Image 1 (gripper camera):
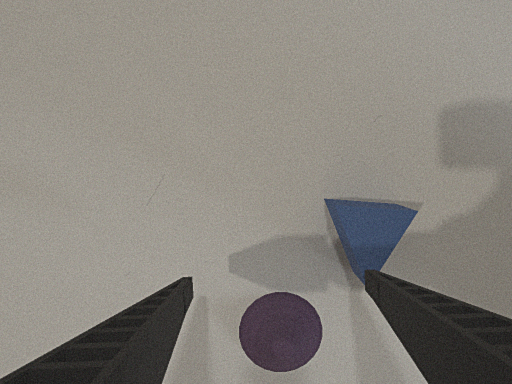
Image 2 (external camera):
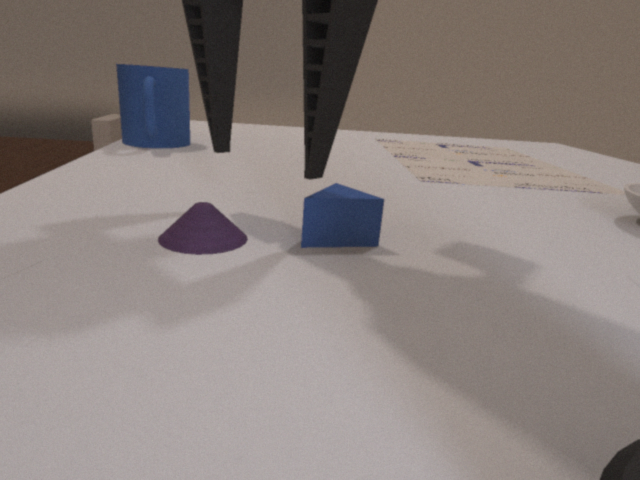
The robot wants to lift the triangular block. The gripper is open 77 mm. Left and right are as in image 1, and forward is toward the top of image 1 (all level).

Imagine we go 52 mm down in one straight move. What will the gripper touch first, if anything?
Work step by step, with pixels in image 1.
Path of the gripper's tip: (278, 283) to (273, 253)
Height above the table: 36 mm to -16 mm
After 10 mm, a finger hits the triangular block at (358, 266).
Answer: The triangular block
